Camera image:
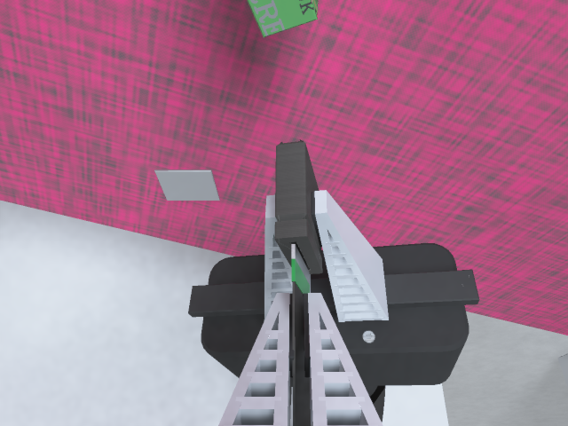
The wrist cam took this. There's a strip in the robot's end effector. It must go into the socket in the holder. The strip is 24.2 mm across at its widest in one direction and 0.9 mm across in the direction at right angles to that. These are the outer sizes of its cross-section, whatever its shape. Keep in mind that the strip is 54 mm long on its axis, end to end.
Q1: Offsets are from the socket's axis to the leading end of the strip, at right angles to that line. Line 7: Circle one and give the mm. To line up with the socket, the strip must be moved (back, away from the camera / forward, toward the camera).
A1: Back, away from the camera, 5.8 mm
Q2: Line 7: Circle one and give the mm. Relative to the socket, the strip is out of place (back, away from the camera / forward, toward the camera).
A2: Forward, toward the camera, 5.8 mm
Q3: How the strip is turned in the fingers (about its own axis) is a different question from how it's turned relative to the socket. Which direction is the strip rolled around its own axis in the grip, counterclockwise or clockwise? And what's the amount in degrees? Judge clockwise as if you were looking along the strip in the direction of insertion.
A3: Counterclockwise, 9.9°
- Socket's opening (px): [301, 257]
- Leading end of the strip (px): [301, 259]
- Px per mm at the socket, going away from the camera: 1.1
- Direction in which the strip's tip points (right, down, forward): [0.01, -0.90, 0.44]
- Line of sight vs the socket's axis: 70.0°
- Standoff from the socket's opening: 2.7 mm
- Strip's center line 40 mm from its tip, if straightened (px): [303, 414]
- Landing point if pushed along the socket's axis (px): [301, 250]
